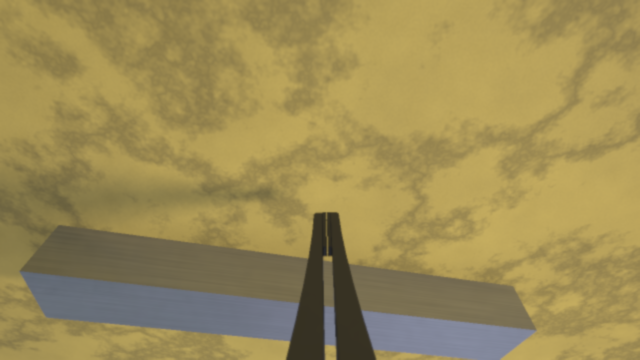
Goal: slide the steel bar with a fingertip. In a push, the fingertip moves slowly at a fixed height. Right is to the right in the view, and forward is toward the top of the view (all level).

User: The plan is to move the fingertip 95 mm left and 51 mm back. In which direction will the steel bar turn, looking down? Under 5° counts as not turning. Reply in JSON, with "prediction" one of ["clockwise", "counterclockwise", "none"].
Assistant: {"prediction": "counterclockwise"}
